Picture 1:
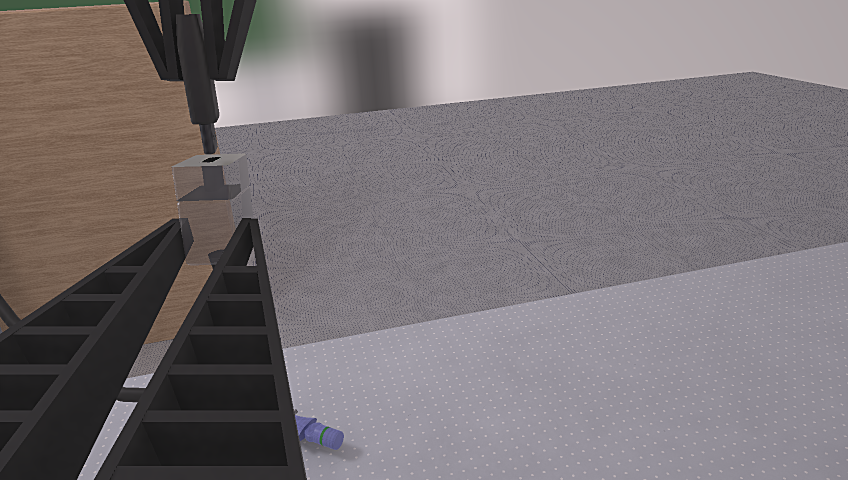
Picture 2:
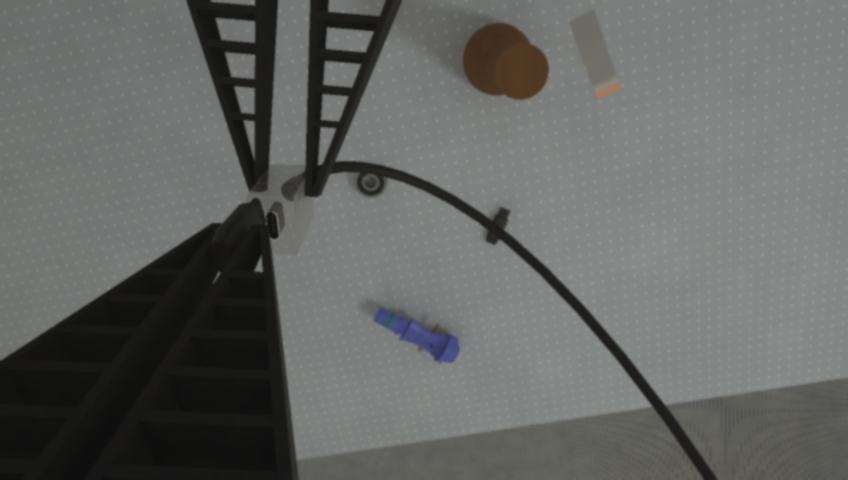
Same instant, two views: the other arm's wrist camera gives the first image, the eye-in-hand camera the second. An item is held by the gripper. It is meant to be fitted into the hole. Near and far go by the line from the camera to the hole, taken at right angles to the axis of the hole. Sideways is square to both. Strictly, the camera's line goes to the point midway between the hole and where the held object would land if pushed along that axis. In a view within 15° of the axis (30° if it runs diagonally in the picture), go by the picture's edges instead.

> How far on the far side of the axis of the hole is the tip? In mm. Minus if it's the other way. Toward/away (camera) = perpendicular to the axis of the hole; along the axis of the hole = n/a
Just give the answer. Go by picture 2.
-3.8

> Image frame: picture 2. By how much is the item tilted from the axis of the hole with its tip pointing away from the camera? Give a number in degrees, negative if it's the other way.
5

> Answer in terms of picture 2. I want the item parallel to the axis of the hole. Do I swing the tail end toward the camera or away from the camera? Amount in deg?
5 deg away

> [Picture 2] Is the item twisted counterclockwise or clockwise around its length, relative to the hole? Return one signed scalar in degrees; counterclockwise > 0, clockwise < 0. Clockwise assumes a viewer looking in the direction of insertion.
10

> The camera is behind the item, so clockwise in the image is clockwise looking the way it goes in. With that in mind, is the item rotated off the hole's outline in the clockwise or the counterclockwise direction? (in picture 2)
It's rotated off in the counterclockwise direction.

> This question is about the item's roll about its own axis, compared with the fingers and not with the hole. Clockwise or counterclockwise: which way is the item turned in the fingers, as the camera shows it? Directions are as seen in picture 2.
counterclockwise

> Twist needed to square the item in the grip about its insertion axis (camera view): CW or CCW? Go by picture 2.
CW

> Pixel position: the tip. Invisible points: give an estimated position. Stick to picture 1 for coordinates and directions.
(211, 150)

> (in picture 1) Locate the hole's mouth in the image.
(211, 159)

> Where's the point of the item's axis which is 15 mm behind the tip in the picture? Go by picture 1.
(199, 84)

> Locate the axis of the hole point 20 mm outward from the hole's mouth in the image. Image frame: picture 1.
(200, 74)

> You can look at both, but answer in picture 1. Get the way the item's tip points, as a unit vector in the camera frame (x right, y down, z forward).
[0.03, 0.93, 0.38]

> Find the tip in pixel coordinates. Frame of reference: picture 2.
(259, 211)

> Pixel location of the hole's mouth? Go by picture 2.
(272, 225)

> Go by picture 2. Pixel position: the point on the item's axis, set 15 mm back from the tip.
(242, 232)

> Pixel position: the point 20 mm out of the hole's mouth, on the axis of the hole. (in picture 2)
(251, 262)

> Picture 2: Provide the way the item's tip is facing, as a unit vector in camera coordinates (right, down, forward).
[0.02, -0.41, 0.91]

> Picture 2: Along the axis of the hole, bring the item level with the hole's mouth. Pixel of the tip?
(262, 206)

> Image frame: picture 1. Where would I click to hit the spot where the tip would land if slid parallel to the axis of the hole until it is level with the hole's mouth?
(212, 163)
